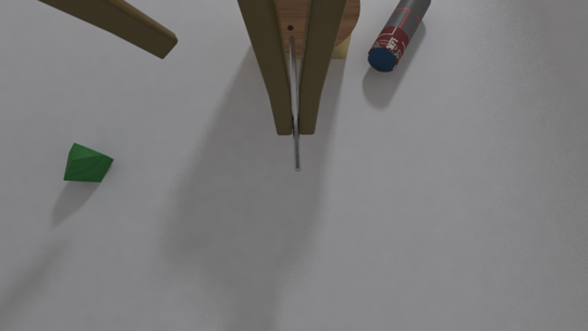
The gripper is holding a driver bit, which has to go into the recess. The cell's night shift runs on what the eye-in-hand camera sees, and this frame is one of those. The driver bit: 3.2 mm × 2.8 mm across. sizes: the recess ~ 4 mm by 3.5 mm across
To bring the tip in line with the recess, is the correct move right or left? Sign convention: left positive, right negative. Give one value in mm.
1
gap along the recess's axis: 7 mm
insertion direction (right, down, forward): [-0.01, -0.89, 0.45]
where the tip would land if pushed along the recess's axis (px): [291, 28]
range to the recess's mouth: 19.6 cm
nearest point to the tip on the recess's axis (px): [290, 37]
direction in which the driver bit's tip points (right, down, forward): [-0.03, -0.89, 0.45]
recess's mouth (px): [290, 28]
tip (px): [291, 37]
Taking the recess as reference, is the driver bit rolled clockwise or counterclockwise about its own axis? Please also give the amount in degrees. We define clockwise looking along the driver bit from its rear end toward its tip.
Can't tell exactly from this view: probably between 26° clockwise and 23° counterclockwise. A closer look or another angle would help.
